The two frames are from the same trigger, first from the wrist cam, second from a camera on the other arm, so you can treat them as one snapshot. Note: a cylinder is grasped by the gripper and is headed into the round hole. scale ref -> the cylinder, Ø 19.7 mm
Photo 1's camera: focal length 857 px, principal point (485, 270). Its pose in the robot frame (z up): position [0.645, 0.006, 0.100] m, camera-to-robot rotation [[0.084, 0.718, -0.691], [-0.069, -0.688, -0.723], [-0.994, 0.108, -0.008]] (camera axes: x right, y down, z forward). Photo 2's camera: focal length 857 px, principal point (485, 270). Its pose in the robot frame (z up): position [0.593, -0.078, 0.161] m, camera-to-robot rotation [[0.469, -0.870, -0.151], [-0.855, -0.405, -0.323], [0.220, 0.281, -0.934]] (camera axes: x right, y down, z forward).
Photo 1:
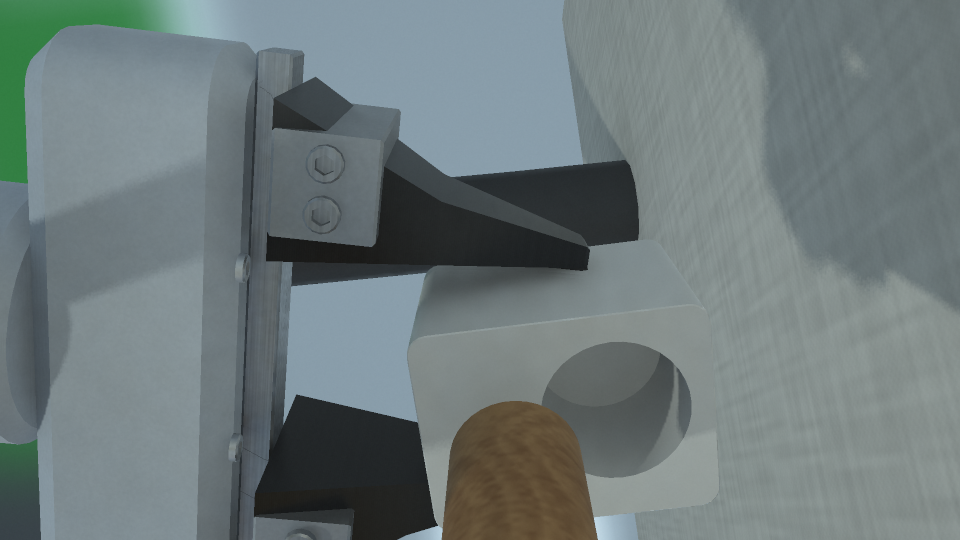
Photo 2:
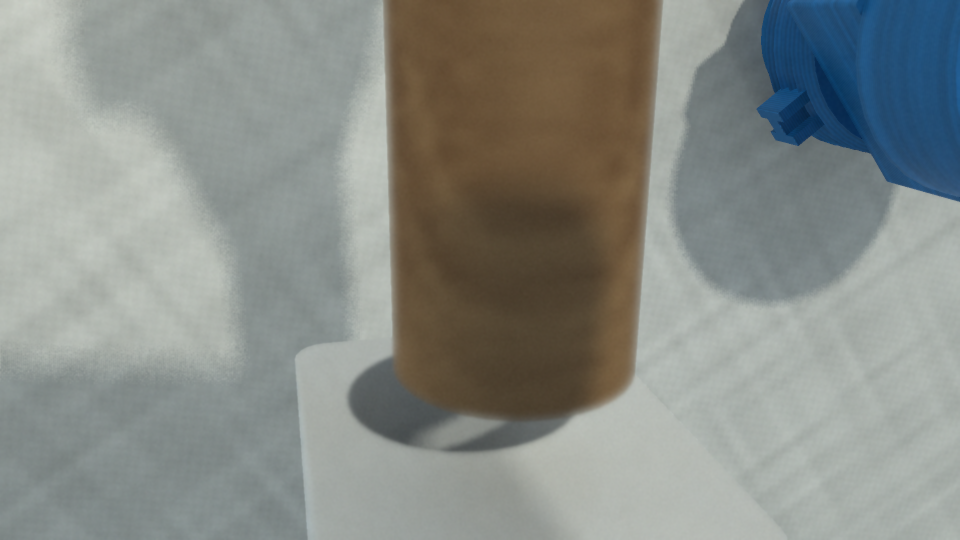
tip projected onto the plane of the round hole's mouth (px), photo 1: (513, 425)
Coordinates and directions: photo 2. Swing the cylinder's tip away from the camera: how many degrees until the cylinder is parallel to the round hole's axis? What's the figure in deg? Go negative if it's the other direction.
-0.2
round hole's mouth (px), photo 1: (616, 411)
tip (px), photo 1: (515, 460)
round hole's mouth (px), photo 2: (464, 391)
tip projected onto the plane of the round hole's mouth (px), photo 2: (511, 477)
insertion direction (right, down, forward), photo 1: [0.00, -0.30, 0.95]
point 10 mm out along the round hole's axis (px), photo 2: (464, 302)
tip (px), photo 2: (513, 361)
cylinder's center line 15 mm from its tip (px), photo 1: (518, 518)
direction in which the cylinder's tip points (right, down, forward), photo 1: [0.01, -0.30, 0.95]
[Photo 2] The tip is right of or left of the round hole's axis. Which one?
right
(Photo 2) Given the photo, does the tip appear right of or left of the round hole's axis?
right
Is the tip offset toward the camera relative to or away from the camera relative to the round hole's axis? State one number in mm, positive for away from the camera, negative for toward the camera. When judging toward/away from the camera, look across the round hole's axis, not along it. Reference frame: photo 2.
-16.0
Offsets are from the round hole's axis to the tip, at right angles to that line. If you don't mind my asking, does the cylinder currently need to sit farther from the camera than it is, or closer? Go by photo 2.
farther
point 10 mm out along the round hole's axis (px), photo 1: (625, 442)
